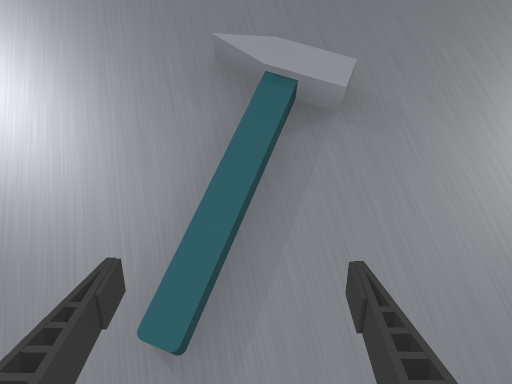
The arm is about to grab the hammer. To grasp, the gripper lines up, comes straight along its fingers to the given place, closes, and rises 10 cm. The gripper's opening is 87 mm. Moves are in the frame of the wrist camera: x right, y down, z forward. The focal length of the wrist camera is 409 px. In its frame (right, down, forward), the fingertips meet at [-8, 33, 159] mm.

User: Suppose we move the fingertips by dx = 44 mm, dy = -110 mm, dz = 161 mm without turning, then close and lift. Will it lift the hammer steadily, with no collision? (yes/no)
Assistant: no

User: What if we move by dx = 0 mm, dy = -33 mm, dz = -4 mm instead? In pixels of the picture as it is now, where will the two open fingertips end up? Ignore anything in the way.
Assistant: [120, 191] and [349, 193]

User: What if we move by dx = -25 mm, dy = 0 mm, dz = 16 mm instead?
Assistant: [77, 266] and [279, 269]
